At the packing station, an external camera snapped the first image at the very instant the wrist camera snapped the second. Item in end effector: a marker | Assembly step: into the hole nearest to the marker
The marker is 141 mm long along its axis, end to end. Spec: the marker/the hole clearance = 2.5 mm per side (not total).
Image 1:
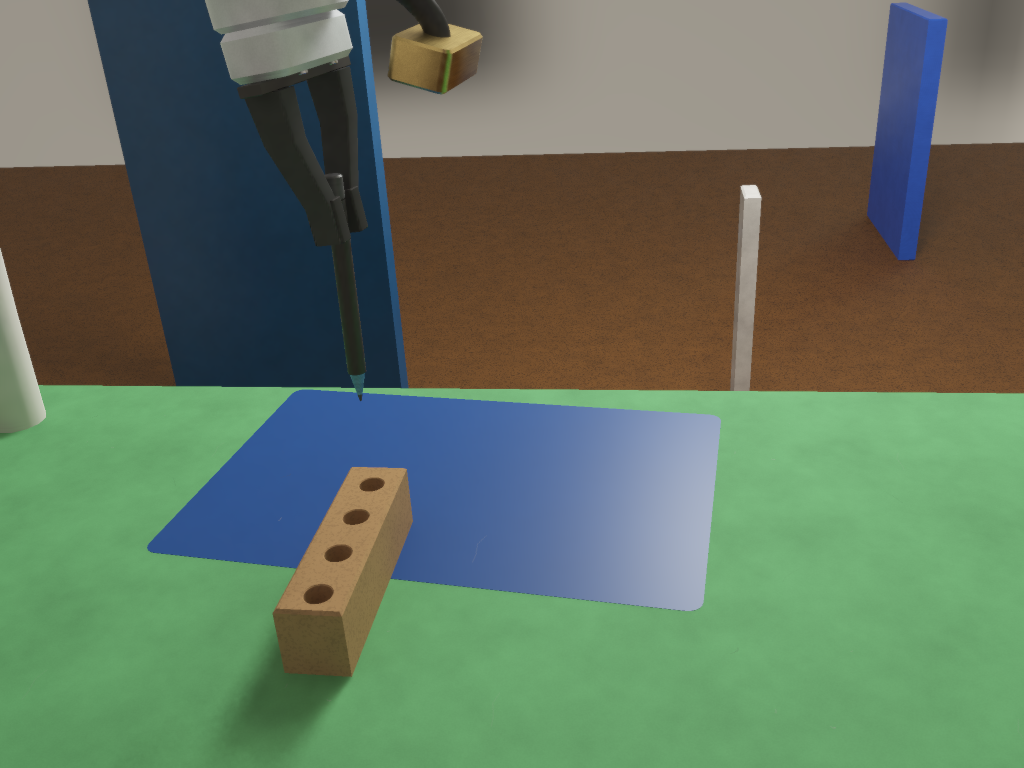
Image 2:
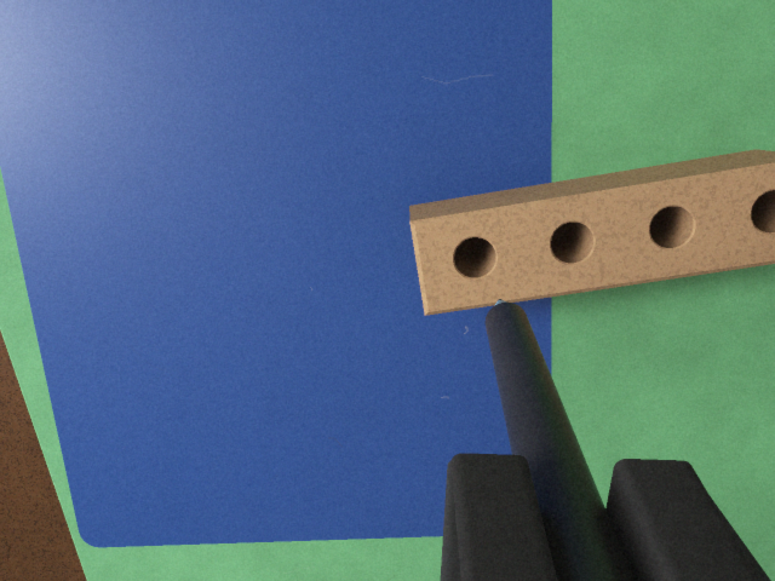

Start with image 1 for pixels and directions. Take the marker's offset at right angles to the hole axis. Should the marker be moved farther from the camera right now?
Yes
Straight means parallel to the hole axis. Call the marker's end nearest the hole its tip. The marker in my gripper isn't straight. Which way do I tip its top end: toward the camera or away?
Toward the camera.
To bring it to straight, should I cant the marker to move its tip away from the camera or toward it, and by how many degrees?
Tip away from the camera, 3°
